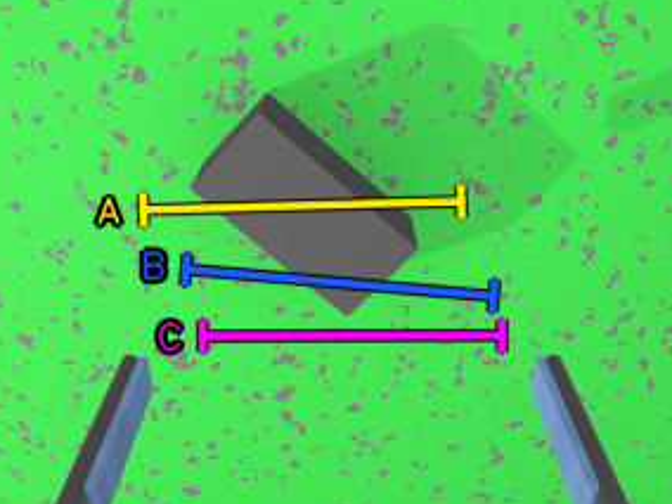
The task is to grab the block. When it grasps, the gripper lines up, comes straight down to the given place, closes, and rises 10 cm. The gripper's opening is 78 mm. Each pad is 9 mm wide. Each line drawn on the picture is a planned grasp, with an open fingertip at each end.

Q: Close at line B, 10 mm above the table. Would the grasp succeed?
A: No.
